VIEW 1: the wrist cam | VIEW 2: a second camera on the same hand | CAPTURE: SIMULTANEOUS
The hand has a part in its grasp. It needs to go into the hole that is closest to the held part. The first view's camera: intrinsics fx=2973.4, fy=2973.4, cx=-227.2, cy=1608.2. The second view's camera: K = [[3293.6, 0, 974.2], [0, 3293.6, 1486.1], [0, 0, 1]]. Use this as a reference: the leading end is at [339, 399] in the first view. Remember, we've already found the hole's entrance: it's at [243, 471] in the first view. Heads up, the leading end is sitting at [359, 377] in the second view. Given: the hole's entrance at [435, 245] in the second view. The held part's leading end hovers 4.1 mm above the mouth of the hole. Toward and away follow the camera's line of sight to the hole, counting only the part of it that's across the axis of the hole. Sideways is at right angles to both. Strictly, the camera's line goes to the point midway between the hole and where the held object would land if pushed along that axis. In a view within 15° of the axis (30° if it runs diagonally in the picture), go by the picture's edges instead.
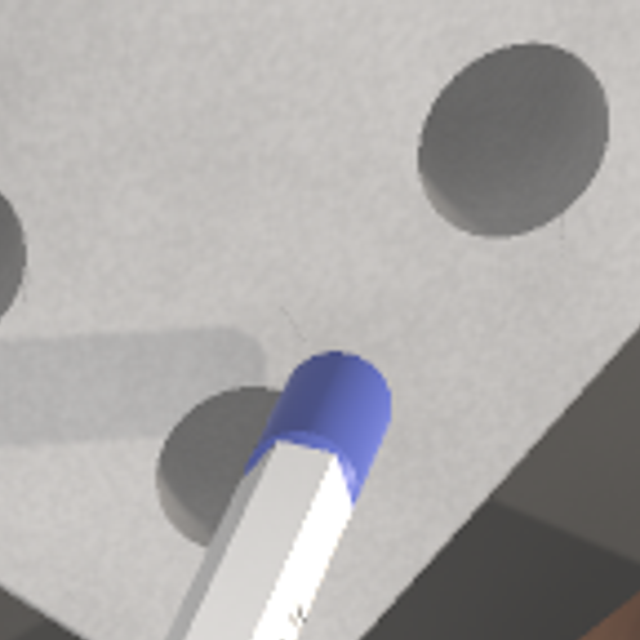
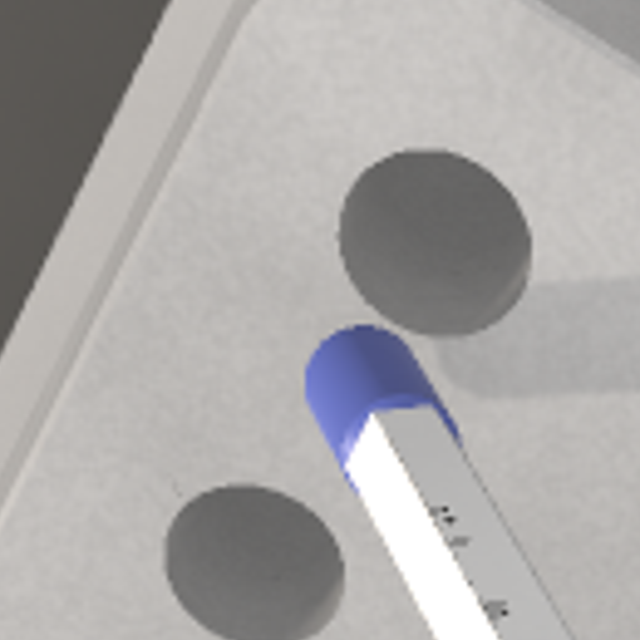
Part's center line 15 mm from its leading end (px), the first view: [294, 499]
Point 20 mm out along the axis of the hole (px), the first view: [274, 606]
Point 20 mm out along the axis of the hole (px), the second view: [403, 373]
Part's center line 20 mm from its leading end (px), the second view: [425, 495]
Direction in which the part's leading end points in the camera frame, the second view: [-0.35, -0.63, 0.69]
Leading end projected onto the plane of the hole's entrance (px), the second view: [366, 351]
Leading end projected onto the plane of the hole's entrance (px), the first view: [332, 373]
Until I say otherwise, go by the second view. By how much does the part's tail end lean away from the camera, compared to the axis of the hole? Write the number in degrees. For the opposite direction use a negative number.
-8.7
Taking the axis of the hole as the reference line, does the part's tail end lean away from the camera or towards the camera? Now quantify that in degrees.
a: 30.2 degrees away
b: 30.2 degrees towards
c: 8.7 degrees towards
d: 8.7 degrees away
c
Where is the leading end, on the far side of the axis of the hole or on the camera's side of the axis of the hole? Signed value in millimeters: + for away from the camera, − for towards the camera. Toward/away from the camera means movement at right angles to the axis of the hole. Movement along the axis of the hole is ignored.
+9.4
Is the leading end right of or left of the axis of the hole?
Left
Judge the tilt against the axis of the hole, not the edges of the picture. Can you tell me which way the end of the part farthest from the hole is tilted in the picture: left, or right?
Right
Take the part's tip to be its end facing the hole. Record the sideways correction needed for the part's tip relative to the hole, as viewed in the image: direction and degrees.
Right, 18.1°
